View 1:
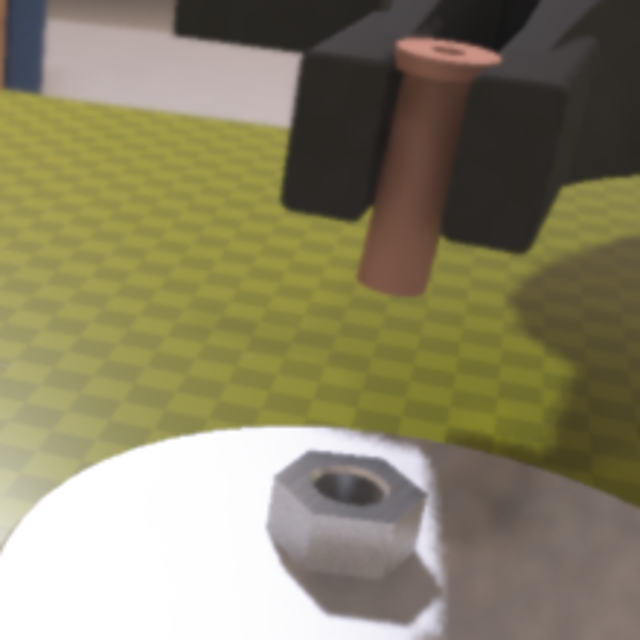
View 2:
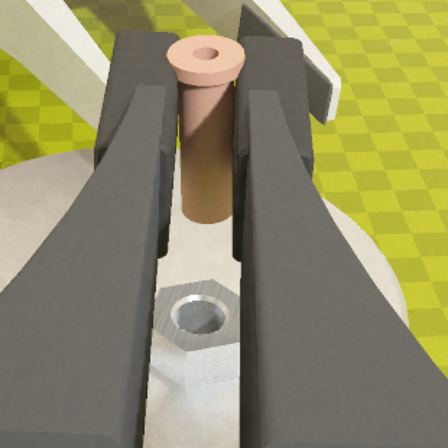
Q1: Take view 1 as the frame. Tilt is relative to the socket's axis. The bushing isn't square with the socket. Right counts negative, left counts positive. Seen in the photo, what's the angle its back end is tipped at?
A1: -3°

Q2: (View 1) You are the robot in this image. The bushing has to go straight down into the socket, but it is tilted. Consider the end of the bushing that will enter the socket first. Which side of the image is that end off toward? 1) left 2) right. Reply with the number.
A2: 1

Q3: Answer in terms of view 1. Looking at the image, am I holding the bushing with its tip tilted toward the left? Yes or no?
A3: Yes

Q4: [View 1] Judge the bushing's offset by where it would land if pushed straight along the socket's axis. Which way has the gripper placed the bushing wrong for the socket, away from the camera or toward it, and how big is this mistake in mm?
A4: Away from the camera, 4.4 mm.
